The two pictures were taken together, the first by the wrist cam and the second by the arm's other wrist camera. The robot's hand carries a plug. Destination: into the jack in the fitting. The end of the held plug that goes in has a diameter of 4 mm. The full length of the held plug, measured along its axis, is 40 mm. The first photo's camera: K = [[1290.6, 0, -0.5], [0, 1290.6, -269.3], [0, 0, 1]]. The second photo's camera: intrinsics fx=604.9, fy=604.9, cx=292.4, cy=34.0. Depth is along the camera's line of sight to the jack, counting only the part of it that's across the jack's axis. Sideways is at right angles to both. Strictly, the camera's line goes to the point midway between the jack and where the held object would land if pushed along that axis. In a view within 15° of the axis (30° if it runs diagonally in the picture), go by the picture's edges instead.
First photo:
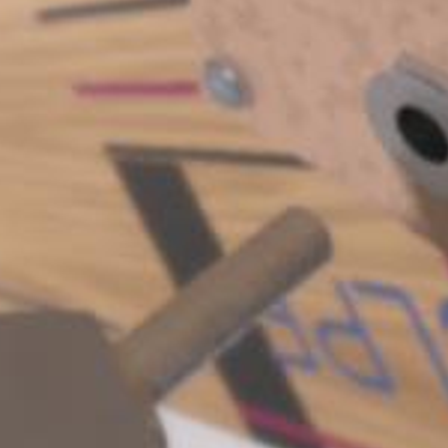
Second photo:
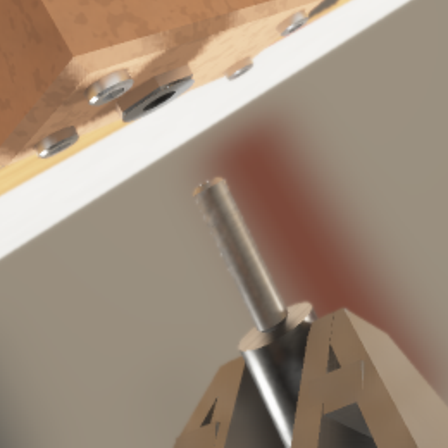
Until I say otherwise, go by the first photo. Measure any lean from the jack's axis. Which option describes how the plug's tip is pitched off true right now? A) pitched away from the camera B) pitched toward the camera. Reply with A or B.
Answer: A
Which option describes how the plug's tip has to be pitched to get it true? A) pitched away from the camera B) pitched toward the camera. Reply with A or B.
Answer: B
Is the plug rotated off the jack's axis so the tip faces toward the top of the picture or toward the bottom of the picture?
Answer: down
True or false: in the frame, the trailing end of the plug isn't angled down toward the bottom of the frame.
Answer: True
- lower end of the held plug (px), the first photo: [314, 229]
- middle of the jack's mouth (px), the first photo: [423, 134]
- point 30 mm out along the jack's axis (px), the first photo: [96, 420]
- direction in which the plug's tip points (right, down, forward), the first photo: [0.78, -0.30, 0.56]
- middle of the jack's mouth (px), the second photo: [159, 100]
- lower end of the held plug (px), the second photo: [206, 182]
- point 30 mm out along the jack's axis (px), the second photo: [290, 325]
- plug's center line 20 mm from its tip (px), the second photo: [283, 342]
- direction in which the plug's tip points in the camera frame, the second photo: [-0.46, -0.88, 0.12]
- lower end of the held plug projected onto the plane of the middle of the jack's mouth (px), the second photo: [158, 101]
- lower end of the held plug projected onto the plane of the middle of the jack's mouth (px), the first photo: [423, 133]
